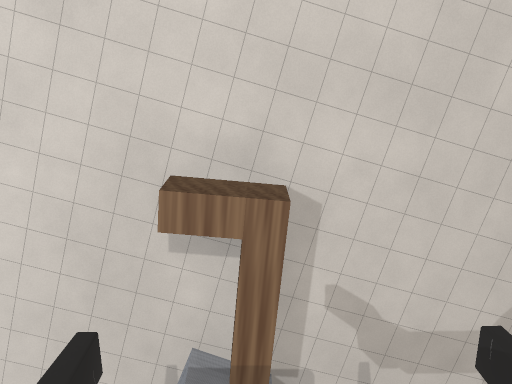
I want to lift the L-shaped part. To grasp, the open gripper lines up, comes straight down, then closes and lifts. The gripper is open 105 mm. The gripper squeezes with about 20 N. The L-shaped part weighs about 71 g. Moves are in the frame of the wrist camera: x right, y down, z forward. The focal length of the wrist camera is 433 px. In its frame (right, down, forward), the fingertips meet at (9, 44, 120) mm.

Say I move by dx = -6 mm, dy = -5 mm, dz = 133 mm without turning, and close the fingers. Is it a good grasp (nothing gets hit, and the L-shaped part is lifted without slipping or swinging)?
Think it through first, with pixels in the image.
Open fingertips: (171, 259) and (350, 257)
Their height above the table: 10 mm
Way in: clear.
The fingers overlap it by 23 mm from their tips.
Width at the pads: 23 mm
Once gripped, the pads press on it about 5° from head-on.
Weight: about 71 g
Center of mass: (243, 265), 9 mm horizontally from the middle of where it's gripped
The pads can hold that.
Answer: Yes

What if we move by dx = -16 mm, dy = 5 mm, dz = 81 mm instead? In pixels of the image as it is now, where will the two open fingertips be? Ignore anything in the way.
(127, 299) and (353, 296)

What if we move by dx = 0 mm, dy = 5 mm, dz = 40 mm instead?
(139, 327) and (422, 323)

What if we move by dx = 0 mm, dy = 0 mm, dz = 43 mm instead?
(141, 310) and (419, 306)

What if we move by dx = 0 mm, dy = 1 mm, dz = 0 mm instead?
(100, 357) and (477, 351)
